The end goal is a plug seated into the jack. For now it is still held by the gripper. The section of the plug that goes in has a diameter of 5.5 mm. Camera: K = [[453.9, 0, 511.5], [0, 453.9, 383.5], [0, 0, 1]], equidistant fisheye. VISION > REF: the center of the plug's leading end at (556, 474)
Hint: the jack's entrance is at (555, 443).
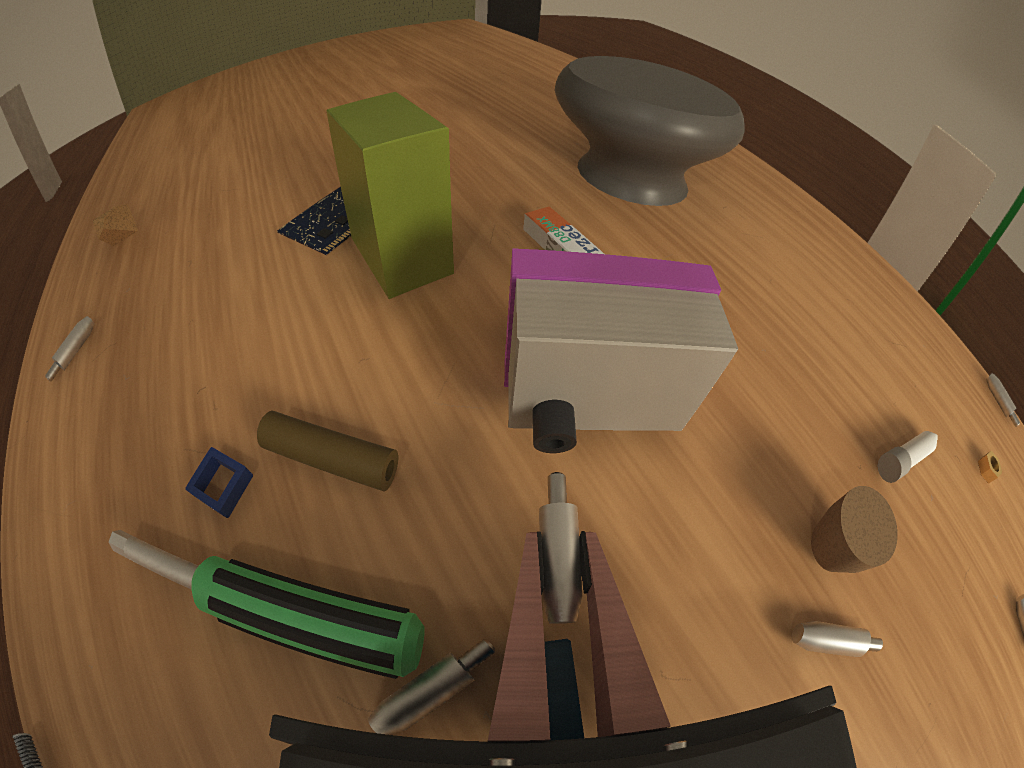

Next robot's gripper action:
It's lined up and straight, so push it straight in.
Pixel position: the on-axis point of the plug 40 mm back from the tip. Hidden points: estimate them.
(562, 608)
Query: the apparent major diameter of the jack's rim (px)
19 px
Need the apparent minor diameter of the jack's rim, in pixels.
9 px
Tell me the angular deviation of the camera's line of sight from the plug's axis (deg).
67°
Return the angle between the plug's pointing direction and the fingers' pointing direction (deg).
16°
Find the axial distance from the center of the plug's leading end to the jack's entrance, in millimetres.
10.5 mm
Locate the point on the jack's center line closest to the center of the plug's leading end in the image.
(556, 474)
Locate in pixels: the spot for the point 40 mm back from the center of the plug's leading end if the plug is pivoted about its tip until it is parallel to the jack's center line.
(561, 608)
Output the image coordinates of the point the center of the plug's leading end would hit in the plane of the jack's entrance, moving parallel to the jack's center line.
(554, 443)
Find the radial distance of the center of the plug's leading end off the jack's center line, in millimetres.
0.2 mm
